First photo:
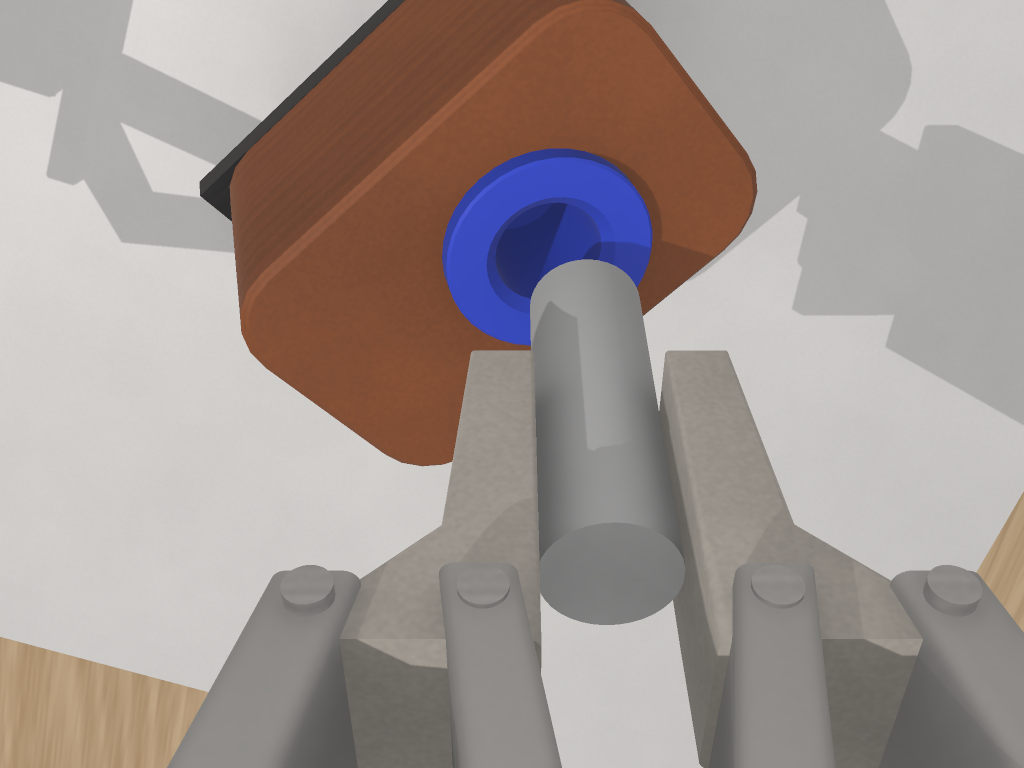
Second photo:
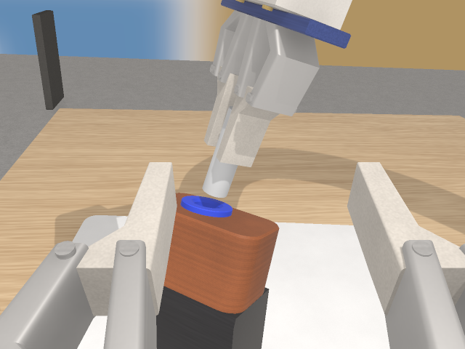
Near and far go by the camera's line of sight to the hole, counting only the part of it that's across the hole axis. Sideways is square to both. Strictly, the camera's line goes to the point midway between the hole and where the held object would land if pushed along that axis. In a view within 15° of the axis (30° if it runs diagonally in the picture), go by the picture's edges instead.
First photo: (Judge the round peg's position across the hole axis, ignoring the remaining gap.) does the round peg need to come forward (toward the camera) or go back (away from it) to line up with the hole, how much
forward, 5 mm

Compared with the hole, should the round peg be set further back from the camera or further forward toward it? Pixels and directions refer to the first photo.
Further forward

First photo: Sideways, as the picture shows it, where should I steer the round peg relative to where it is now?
Further left

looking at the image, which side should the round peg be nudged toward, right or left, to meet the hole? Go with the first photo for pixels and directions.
left

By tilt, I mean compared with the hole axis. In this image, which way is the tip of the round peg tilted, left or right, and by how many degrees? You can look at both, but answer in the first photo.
Right, 13 degrees

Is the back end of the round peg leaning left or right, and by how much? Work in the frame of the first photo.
Left, 13°
